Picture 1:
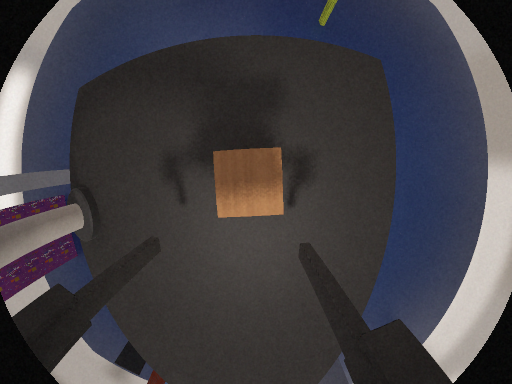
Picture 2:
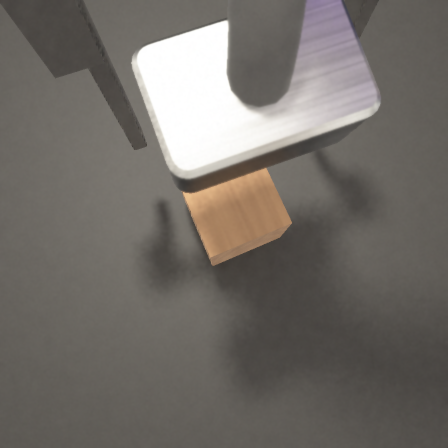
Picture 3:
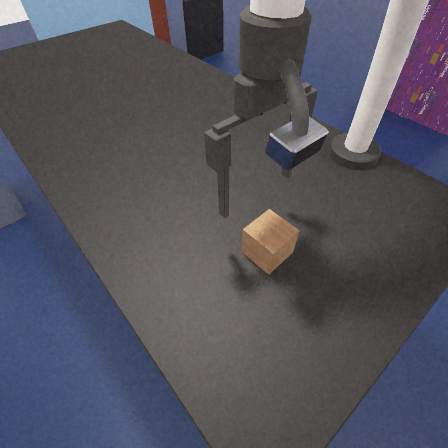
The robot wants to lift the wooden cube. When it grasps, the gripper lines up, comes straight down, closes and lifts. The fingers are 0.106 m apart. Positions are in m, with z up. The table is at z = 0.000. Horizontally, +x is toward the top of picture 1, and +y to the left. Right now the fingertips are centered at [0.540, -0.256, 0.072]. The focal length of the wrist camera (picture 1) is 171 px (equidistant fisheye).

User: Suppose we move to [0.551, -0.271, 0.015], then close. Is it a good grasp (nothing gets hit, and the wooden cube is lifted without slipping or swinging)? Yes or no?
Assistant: No

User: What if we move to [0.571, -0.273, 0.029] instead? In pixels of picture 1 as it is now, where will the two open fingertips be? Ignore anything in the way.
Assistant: [194, 196] and [306, 198]

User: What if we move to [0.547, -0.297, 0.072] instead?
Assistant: [207, 240] and [348, 238]

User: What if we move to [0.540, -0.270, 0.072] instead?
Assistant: [176, 245] and [317, 248]

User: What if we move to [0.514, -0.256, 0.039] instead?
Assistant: [180, 255] and [288, 259]

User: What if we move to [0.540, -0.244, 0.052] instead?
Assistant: [159, 233] and [278, 239]

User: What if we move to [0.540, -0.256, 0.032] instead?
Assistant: [179, 227] and [288, 231]

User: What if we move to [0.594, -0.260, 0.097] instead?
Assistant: [137, 176] and [323, 177]
